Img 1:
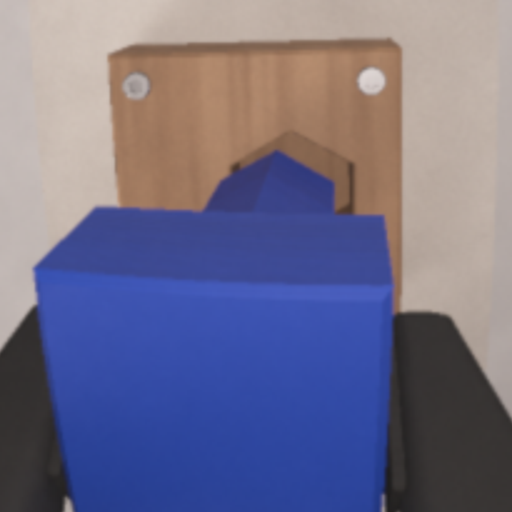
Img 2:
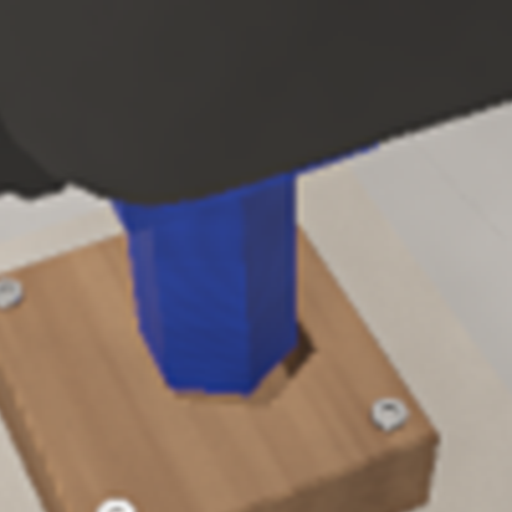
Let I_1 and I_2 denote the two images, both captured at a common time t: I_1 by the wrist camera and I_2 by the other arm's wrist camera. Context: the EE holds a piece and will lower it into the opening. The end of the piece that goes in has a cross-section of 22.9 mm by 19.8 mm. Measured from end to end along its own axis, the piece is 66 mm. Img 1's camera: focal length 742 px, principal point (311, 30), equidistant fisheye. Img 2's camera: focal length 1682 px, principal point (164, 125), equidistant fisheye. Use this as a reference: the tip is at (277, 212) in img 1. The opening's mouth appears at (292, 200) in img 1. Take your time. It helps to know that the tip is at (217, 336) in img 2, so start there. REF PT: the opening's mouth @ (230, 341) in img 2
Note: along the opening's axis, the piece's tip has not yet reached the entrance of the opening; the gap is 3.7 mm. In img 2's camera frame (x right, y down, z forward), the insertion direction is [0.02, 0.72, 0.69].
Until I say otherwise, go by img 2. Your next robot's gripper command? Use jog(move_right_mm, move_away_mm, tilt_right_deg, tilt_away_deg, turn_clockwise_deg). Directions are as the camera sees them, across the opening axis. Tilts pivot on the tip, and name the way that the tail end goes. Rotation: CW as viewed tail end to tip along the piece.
jog(1.9, 2.1, 2, 1, -1)

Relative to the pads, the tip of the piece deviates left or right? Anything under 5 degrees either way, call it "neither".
neither
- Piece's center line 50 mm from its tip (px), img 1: (236, 355)
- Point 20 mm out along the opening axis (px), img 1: (289, 239)
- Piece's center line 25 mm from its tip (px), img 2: (210, 220)
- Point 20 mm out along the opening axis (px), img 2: (232, 249)
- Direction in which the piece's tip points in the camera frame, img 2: [0.06, 0.70, 0.71]
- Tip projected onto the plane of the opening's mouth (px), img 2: (217, 352)
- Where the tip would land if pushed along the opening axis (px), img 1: (278, 206)
